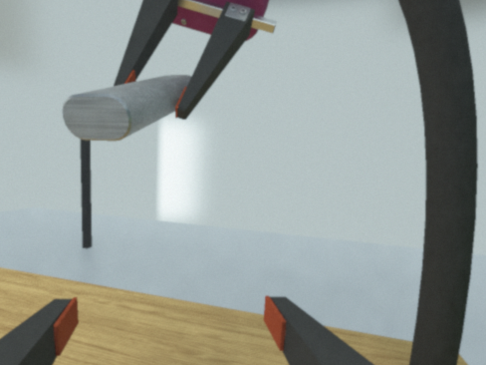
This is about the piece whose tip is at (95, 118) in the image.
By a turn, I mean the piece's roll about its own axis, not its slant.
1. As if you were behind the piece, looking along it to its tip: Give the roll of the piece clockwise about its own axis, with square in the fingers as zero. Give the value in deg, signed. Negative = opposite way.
16
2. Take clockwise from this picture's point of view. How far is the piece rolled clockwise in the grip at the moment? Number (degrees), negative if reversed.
-16
